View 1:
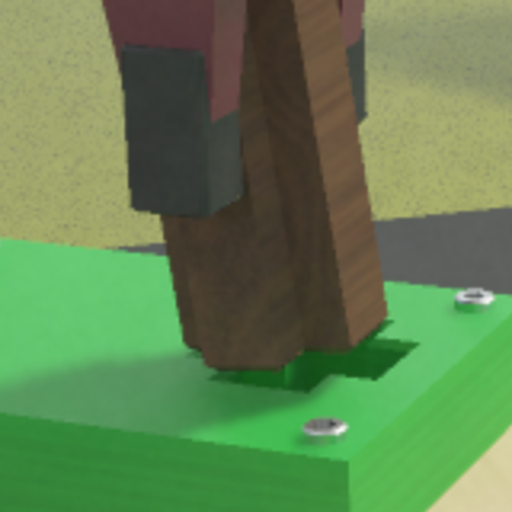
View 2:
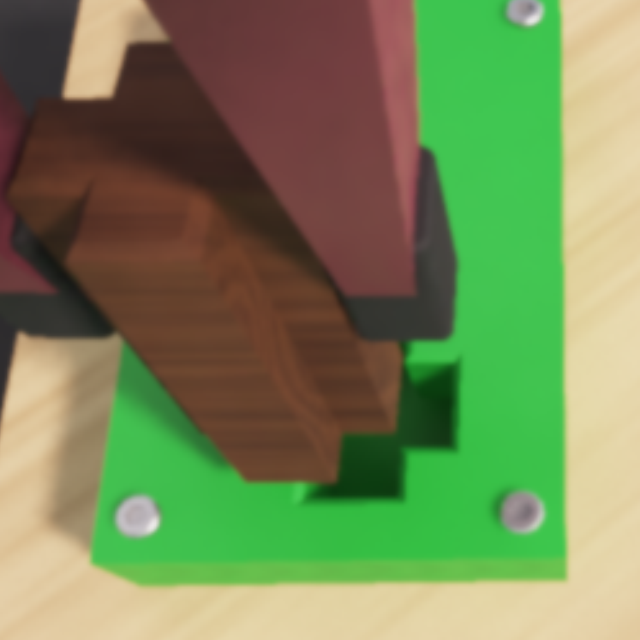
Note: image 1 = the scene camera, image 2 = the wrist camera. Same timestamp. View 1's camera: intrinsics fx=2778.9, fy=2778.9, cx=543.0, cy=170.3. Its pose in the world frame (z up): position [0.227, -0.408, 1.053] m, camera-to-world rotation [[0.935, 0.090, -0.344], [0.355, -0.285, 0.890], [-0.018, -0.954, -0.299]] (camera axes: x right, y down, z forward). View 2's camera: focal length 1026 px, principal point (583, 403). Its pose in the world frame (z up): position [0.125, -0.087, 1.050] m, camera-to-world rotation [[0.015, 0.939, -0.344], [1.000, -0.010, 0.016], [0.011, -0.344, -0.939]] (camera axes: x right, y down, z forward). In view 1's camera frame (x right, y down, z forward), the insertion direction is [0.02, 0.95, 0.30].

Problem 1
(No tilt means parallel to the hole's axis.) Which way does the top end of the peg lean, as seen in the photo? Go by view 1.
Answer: Left

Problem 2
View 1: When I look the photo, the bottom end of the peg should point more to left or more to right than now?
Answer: left

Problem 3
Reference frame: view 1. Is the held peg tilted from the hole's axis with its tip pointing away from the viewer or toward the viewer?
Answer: toward

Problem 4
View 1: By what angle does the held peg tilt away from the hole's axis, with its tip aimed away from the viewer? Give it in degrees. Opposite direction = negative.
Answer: -2

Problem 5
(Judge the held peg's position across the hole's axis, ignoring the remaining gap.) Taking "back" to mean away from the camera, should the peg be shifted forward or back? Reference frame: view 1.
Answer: back

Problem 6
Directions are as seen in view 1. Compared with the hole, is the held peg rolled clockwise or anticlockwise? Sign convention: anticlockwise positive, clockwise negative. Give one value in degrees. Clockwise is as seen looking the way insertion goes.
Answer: -1
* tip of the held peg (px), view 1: (287, 339)
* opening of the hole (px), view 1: (303, 349)
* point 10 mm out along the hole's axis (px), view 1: (300, 274)
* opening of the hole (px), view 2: (355, 403)
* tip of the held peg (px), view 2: (305, 398)
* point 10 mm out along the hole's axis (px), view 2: (338, 373)
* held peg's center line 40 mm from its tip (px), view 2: (187, 192)
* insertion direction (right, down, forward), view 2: [-0.01, 0.34, 0.94]
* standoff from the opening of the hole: 3.3 mm
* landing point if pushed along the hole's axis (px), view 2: (312, 407)
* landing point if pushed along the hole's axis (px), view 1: (289, 364)

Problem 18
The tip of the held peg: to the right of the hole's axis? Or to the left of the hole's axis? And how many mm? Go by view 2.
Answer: left, 5.4 mm
